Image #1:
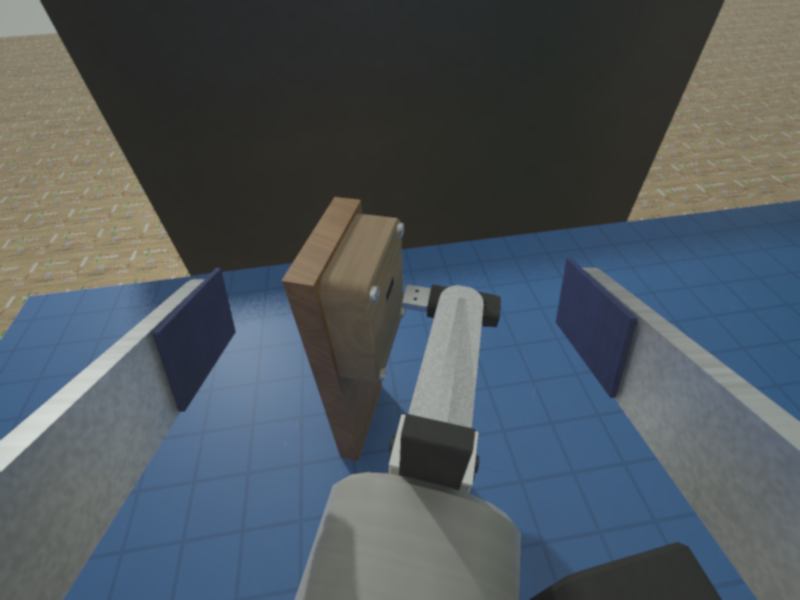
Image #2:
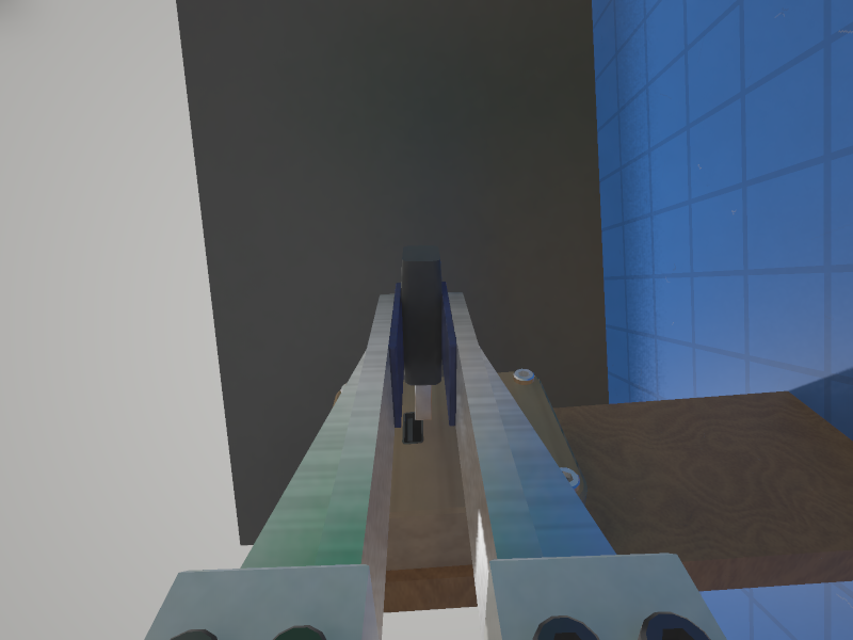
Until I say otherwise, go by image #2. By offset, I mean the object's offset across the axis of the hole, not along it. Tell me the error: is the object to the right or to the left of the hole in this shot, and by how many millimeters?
To the right, 4 millimeters

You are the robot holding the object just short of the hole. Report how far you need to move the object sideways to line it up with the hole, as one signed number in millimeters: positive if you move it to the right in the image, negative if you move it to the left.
-4 mm

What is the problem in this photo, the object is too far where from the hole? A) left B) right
B

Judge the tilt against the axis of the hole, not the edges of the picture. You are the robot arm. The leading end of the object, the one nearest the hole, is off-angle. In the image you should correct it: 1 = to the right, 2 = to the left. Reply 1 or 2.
1

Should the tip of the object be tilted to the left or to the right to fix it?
The tip should be tilted to the right.

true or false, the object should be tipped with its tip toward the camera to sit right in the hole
false

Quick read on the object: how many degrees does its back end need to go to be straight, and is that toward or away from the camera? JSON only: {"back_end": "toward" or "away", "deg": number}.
{"back_end": "toward", "deg": 3}
